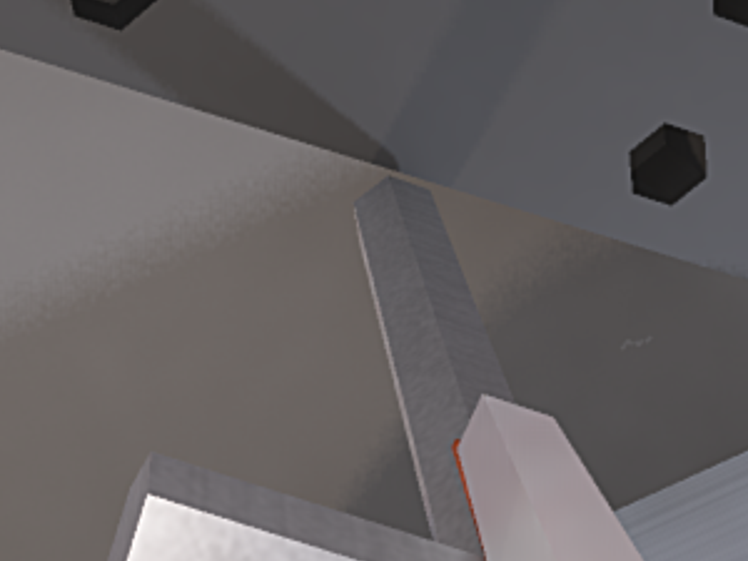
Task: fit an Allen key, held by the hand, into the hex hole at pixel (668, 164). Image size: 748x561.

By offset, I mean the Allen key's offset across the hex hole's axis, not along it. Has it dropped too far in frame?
Yes

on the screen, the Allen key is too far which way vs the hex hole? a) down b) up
a

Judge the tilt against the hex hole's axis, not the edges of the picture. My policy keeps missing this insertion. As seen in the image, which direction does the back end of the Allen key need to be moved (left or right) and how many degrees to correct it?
Right, 7 degrees

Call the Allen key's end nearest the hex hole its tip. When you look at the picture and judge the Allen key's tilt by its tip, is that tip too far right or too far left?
The tip is too far right.

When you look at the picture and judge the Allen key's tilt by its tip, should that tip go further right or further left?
The tip should go further left.

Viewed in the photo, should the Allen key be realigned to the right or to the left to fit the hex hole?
Right

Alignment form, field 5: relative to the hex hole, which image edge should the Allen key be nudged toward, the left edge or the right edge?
Right edge

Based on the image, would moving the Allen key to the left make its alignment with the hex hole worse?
Yes
